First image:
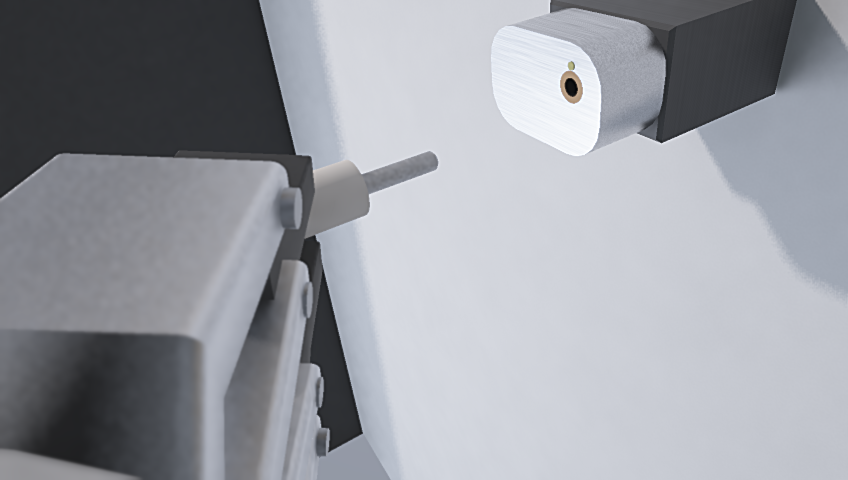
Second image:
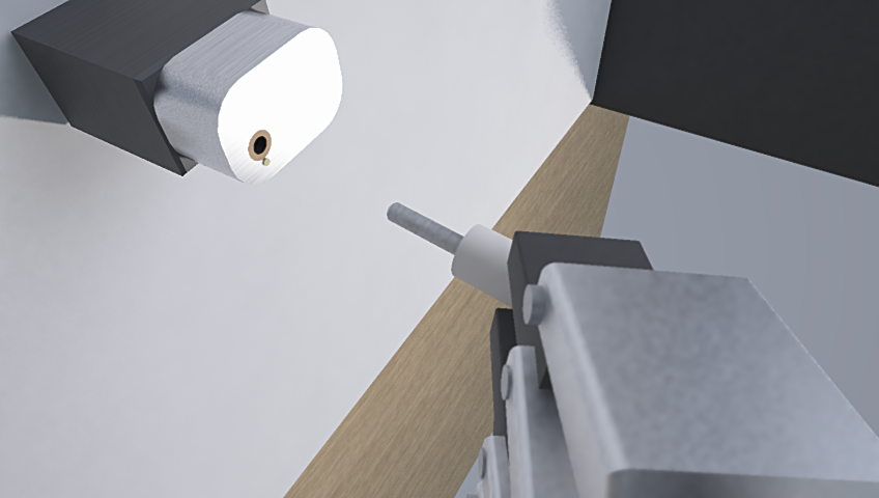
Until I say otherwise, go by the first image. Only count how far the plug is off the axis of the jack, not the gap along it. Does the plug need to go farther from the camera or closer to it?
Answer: Farther from the camera, by 3.1 mm.
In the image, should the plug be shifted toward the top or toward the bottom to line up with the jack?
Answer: Toward the top
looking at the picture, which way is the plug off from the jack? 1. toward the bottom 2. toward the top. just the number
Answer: 1
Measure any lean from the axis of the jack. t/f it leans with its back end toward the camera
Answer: true
